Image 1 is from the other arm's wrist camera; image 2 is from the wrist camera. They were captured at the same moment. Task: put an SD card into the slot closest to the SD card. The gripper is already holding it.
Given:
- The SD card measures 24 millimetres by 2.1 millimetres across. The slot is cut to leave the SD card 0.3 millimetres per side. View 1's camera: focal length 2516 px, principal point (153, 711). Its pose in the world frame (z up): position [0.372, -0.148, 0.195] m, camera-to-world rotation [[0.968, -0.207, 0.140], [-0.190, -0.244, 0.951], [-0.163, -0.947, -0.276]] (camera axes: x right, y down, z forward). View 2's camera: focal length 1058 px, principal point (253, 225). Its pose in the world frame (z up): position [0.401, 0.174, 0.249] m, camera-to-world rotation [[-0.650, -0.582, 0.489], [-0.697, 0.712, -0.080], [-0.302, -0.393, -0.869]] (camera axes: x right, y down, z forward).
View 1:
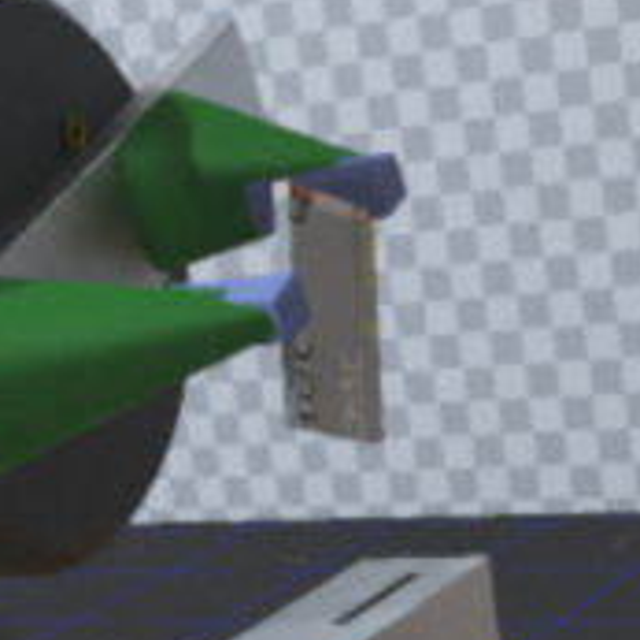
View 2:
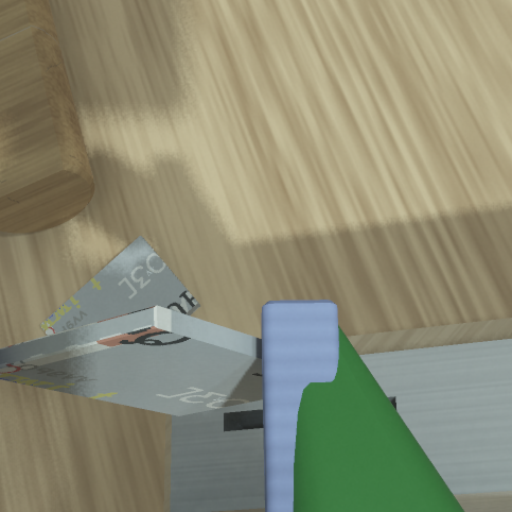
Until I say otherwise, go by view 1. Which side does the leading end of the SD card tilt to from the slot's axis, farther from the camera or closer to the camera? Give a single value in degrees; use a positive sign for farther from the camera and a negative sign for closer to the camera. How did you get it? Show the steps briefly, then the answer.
If it were straight, the SD card would be seen about 79° from end-on
It's seen about 98° from end-on
Its tail end leans 98 - 79 = 19° farther from the camera, so its leading end points closer to the camera
Final answer: -19
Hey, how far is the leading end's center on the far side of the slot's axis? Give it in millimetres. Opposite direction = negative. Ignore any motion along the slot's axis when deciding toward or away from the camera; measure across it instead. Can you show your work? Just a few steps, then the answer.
View 1: leading end at (336, 435), slot at (377, 598)
View 2: leading end at (257, 392), slot at (308, 414)
Let g be the gap along the axis, d the offset away from view 1's camera, and s the offset to the right in view 1
s ≈ -2.4 mm
In view 1 it looks 22.4 mm out along the axis: 0.97 g + 0.25 d = 22.4
In view 2 it looks 2.1 mm across the axis (down is positive): 0.96 d - 0.27 s = 2.1
Solving: g = 22.7 mm, d = 1.5 mm
Final answer: +1.5
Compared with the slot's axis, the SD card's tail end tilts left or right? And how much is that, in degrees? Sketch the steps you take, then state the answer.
Leading end at (336, 435)
30 mm back along its center line: (325, 212)
If it were straight, that would be at (303, 210)
The difference has a component of 21.9 px right
At about 7.55 px/mm, that's 21.9 / 7.55 = 2.9 mm
Its tail end leans asin(2.9 / 30) = 6° that way, so its leading end points left
Final answer: Right, 6 degrees
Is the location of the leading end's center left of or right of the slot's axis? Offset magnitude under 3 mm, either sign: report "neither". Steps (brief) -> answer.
Leading end at (336, 435), slot at (377, 598)
Gap along the axis ≈ 22.7 mm
Pushed straight in, it lands at (359, 598)
Its miss has a component of 17.6 px left
Scale that way ≈ 7.35 px/mm
Offset = 17.6 / 7.35 = 2.4 mm
Final answer: neither
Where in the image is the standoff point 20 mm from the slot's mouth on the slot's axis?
(356, 454)
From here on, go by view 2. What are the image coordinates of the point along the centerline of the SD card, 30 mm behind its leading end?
(75, 345)
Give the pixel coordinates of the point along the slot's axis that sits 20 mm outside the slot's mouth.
(265, 374)
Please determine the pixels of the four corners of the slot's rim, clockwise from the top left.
(223, 412), (395, 396), (397, 415), (223, 431)
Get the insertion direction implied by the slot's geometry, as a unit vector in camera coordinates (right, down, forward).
[0.30, 0.39, 0.87]
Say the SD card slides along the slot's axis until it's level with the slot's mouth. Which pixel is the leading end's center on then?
(307, 434)
